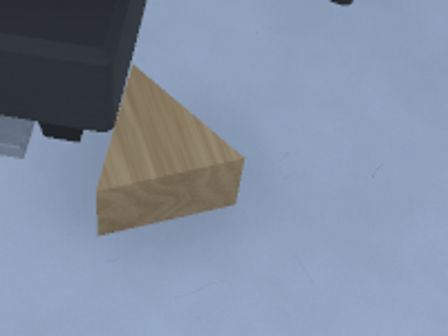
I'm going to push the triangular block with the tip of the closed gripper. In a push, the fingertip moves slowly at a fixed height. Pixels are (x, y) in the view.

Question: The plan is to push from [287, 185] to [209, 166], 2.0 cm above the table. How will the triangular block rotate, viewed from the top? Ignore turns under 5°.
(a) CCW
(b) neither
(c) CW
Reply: b
